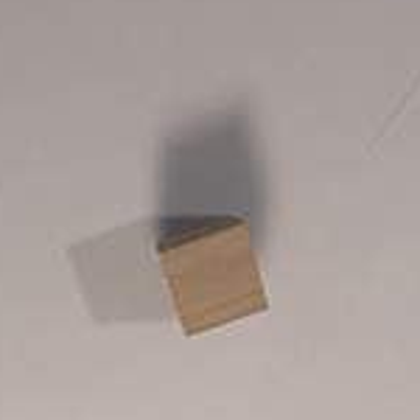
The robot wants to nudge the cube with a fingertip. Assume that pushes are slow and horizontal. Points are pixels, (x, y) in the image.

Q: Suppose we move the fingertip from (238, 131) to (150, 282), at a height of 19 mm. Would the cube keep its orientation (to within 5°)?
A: No
